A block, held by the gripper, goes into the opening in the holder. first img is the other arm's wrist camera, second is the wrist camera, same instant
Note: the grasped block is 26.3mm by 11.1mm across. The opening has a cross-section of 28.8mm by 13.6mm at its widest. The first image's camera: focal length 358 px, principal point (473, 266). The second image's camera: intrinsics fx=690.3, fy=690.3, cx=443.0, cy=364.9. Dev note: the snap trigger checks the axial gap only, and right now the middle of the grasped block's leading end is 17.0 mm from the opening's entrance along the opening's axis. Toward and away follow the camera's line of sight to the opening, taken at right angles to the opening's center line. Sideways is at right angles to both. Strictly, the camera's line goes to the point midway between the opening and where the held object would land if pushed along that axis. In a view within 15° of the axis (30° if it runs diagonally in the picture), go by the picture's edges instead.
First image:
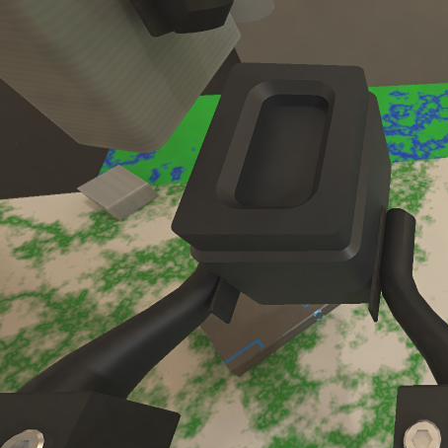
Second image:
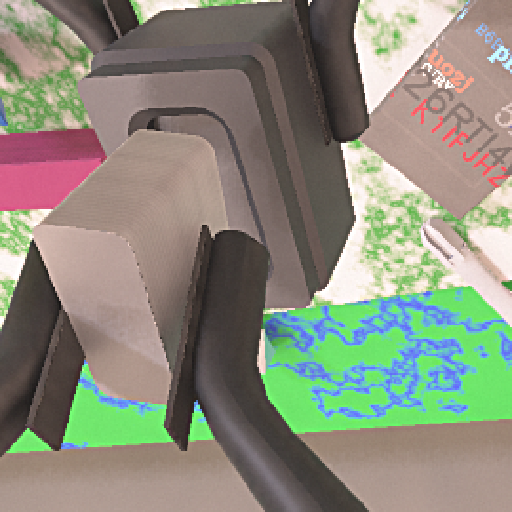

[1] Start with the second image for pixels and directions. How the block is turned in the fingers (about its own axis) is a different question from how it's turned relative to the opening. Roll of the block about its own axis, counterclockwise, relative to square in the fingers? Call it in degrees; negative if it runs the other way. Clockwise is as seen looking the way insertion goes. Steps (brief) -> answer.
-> Across its leading end, its midline runs from (153, 217) to (229, 226)
Square in the fingers, that would run from (153, 217) to (229, 226)
So it's rolled about 0°
=> 0
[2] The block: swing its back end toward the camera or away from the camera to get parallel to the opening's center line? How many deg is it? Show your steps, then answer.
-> If it were straight, the block would be seen about 40° from end-on
It's seen about 42° from end-on
Its back end leans 42 - 40 = 2° away from the camera, so its leading end points toward the camera
=> 2° toward
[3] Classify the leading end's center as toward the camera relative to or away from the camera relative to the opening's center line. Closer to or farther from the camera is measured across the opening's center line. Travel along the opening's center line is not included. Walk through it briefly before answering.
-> The second image: leading end at (190, 221), opening at (205, 205)
The first image: leading end at (167, 80), opening at (280, 137)
Let g be the gap along the axis, d the offset away from the second image's camera, and s the offset to the right in the second image
s ≈ -0.2 mm
In the second image it looks 3.0 mm out along the axis: 0.62 g + 0.78 d = 3.0
In the first image it looks -9.5 mm across the axis (right is positive): 0.98 d - 0.18 s = -9.5
Solving: g = 17.1 mm, d = -9.7 mm
=> toward
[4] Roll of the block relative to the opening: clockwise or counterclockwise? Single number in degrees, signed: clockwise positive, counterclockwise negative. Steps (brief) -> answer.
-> Across its leading end, its midline runs from (153, 217) to (229, 226)
Matched to the opening, that would run from (154, 222) to (227, 221)
So it's rolled about 9° clockwise
=> 9
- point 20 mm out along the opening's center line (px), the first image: (220, 30)
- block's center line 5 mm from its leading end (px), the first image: (140, 44)
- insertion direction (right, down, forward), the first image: [-0.06, 0.43, 0.90]
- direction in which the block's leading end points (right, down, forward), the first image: [-0.07, 0.45, 0.89]
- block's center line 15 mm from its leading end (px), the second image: (142, 285)
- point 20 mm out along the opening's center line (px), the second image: (152, 273)
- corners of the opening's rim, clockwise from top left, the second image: (133, 122), (216, 118), (266, 277), (196, 278)
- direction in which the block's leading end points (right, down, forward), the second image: [0.14, -0.68, 0.72]
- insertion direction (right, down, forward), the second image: [0.13, -0.66, 0.74]
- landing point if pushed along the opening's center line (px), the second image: (233, 167)
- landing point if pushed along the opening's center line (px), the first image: (233, 164)
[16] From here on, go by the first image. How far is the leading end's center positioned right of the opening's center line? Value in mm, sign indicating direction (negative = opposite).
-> -9.6
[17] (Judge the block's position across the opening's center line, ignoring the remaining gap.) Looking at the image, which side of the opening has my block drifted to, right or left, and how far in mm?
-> Left, 9.6 mm
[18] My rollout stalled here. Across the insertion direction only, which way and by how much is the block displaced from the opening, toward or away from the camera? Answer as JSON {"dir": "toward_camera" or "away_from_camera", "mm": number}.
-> {"dir": "toward_camera", "mm": 1.2}
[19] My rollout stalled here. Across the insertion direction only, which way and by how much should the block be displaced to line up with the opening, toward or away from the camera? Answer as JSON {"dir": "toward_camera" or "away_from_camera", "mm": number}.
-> {"dir": "away_from_camera", "mm": 1.2}
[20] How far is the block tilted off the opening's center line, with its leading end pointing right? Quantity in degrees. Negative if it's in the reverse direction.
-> -2
